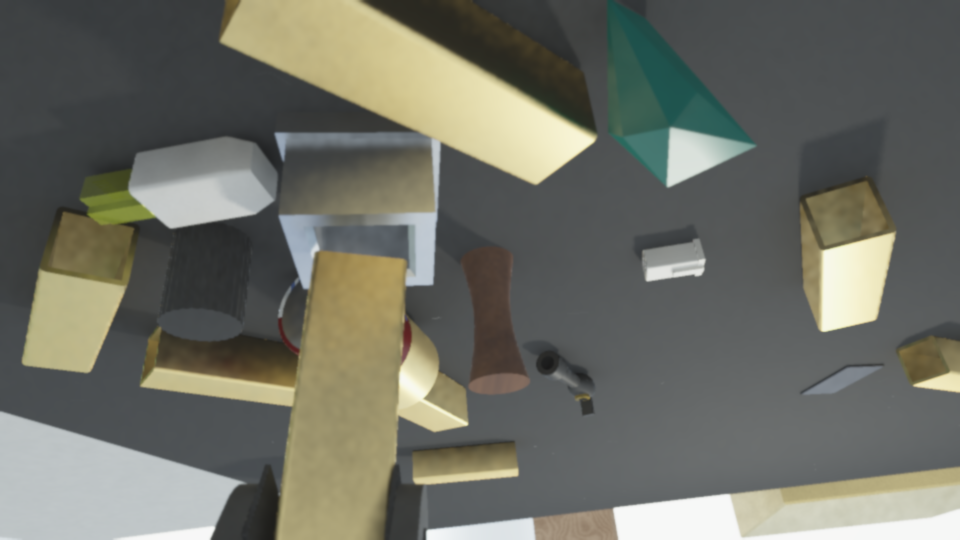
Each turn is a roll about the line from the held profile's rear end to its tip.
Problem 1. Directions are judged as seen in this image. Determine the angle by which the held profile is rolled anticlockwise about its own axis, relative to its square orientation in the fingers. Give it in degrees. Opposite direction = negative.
-13

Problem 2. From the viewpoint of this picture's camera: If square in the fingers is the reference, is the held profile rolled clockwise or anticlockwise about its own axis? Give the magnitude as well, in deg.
Clockwise, 13°

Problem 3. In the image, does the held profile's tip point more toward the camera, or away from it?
Away
